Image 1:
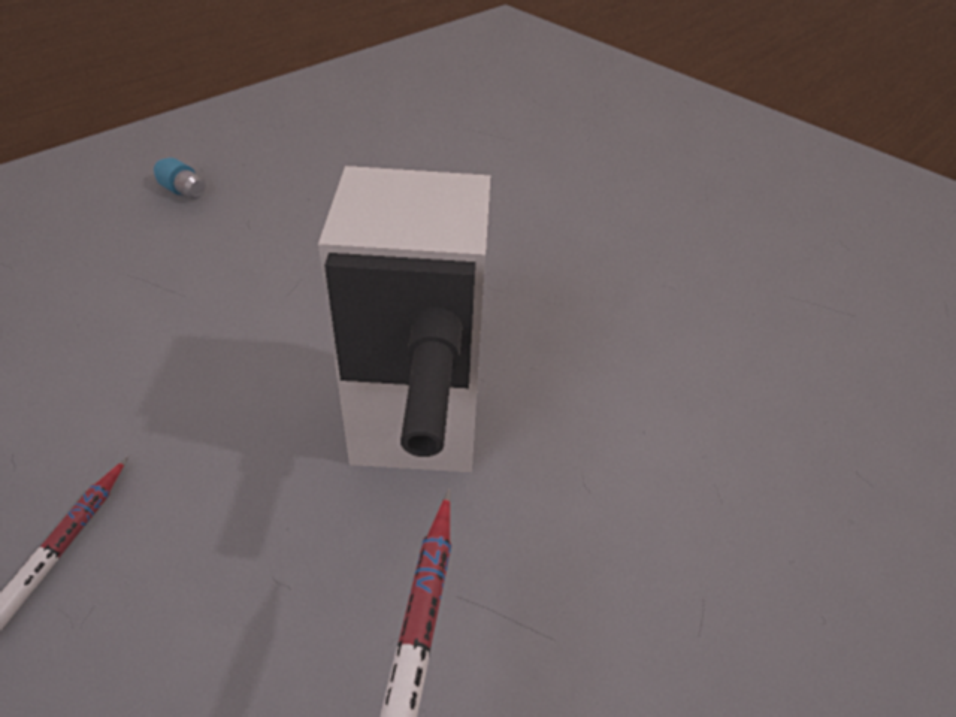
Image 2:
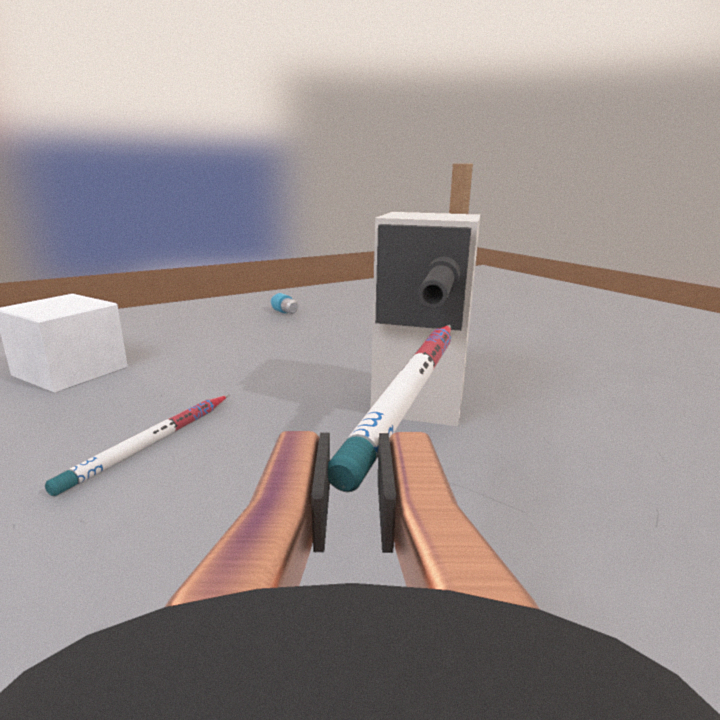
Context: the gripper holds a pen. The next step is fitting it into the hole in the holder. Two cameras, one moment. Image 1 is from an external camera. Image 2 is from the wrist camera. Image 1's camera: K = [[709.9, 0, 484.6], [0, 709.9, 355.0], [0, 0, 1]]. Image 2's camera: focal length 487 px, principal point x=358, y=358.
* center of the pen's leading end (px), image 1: x=449, y=489
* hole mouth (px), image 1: x=422, y=444
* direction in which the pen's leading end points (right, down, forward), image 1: [0.15, -0.69, 0.71]
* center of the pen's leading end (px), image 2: x=449, y=326
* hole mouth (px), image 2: x=432, y=294
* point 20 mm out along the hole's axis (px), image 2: x=426, y=306
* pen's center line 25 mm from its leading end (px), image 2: x=436, y=344
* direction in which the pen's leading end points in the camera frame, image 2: [0.36, -0.33, 0.87]
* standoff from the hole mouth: 6.9 mm
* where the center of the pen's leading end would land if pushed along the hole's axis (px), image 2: x=450, y=321
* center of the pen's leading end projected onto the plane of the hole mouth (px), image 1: x=451, y=469
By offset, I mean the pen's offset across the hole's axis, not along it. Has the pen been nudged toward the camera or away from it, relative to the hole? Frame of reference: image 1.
Away from it
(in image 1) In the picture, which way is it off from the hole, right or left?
right
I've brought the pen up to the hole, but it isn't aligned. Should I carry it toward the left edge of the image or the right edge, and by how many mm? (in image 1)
The left edge, 9.0 mm
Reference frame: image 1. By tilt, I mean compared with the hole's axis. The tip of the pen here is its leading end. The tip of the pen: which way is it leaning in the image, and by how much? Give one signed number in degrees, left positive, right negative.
-6°
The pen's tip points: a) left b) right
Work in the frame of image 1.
b
